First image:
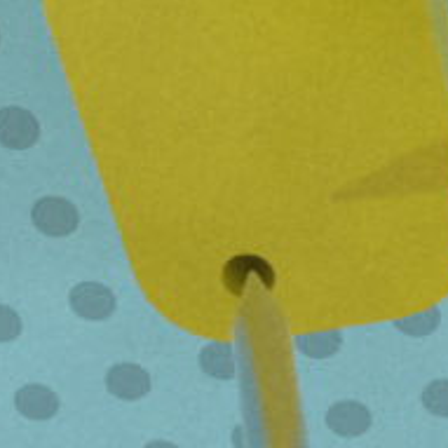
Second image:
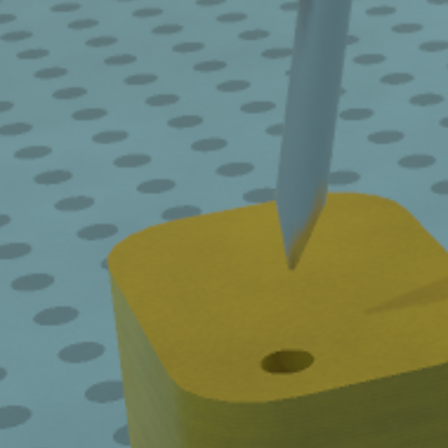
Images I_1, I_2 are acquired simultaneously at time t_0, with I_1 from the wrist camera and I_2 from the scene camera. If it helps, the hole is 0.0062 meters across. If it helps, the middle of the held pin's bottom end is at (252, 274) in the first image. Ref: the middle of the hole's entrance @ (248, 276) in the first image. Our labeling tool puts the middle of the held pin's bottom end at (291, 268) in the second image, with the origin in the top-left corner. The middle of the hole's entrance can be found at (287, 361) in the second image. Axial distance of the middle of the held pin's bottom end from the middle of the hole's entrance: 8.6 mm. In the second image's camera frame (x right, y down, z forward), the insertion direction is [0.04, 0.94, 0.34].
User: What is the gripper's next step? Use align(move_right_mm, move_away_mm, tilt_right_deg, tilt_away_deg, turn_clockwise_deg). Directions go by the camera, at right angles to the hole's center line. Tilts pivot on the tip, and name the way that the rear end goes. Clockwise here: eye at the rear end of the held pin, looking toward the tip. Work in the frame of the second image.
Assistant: align(-1.5, -6.6, -11, 1, 0)
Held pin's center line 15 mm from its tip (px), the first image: (266, 370)
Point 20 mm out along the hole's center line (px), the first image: (225, 398)
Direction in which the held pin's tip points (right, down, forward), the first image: [-0.14, -0.36, 0.92]
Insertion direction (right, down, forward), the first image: [0.06, -0.35, 0.93]
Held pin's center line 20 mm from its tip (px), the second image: (312, 106)
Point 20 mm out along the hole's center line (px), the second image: (271, 199)
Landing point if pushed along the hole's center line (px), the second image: (297, 335)
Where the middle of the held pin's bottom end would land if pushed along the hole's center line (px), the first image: (260, 228)
